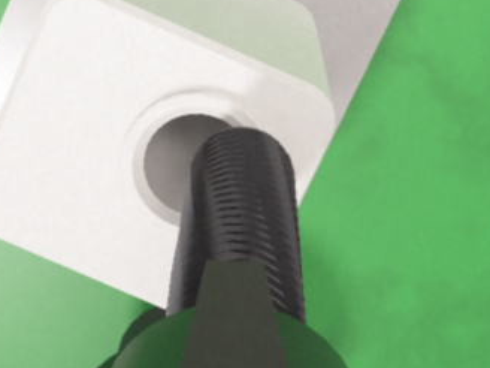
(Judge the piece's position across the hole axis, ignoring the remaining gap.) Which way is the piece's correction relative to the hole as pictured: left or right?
Left
